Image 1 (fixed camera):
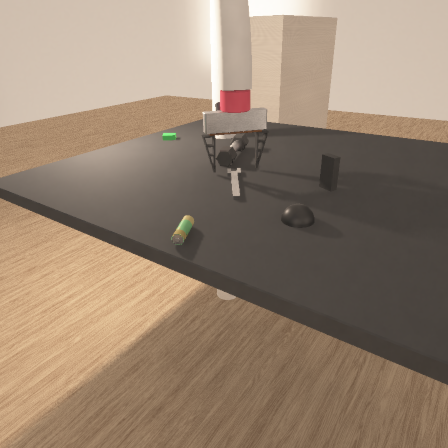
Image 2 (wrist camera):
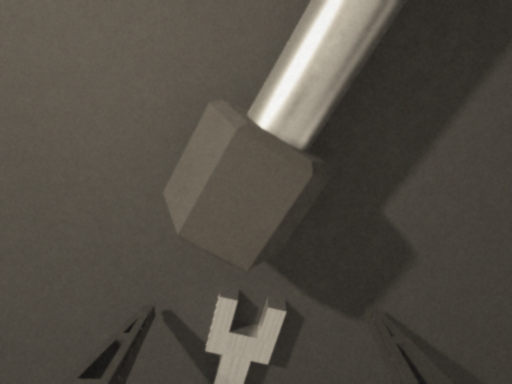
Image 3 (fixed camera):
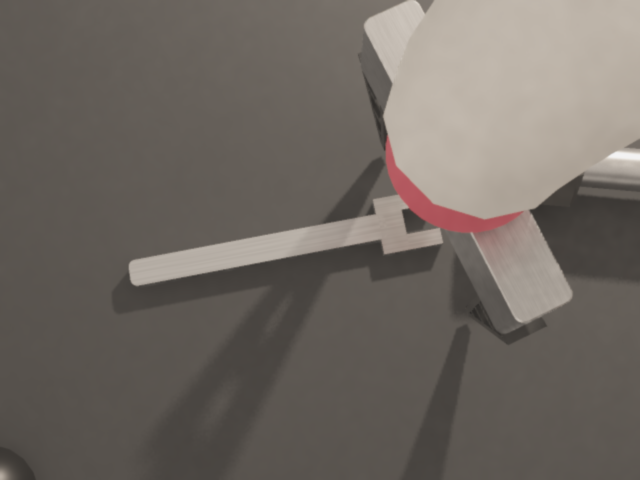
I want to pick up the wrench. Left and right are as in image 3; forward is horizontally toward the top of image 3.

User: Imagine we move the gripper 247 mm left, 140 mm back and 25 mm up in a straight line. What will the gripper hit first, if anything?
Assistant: Nothing
